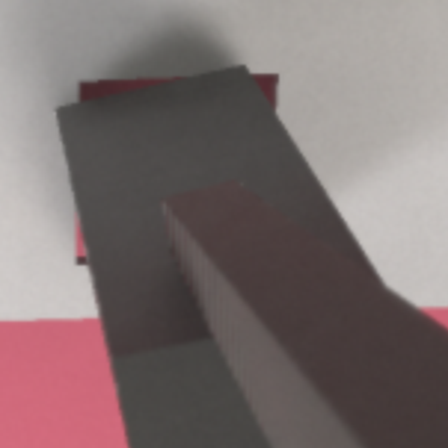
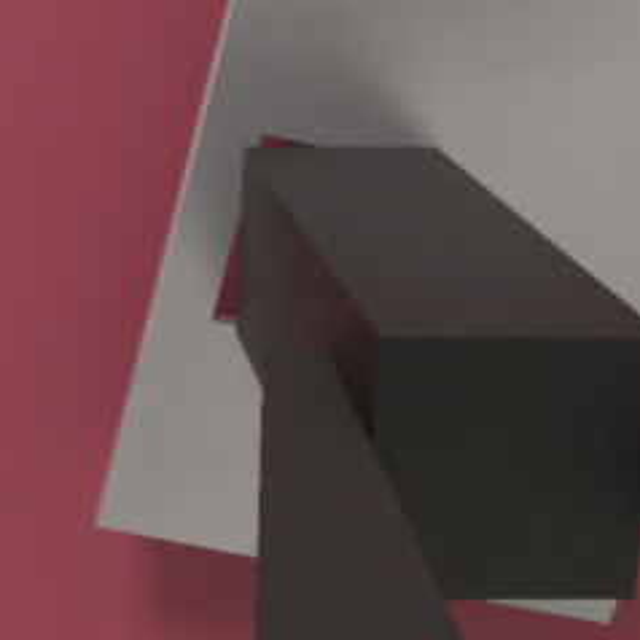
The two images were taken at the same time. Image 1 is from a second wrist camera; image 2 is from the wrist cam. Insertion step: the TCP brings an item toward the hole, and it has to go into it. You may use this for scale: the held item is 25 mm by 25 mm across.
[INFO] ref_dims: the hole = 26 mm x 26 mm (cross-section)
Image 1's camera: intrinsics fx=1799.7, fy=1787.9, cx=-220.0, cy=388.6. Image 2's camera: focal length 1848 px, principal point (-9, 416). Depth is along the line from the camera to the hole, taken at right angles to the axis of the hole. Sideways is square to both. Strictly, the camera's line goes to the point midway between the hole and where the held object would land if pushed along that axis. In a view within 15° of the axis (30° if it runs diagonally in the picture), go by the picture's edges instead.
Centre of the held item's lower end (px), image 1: (165, 174)
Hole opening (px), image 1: (174, 171)
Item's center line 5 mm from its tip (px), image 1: (169, 185)
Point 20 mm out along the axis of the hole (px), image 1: (200, 219)
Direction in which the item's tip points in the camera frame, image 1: [0.08, -0.41, 0.91]
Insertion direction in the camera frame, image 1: [0.04, -0.41, 0.91]
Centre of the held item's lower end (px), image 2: (333, 240)
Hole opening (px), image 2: (330, 248)
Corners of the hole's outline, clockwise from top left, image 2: (261, 133), (454, 174), (397, 358), (211, 320)
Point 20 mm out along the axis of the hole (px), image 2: (359, 295)
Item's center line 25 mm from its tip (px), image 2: (373, 291)
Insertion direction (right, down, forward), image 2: [-0.01, -0.37, 0.93]
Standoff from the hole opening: 1 mm
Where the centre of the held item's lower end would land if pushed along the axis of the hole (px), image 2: (332, 239)
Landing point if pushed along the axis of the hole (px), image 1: (164, 172)
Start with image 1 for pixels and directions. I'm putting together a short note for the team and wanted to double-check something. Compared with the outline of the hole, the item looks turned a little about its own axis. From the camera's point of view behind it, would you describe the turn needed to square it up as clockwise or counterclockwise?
Clockwise
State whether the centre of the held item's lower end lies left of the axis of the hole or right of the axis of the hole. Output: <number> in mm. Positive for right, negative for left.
-1
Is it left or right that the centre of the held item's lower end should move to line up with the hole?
Right
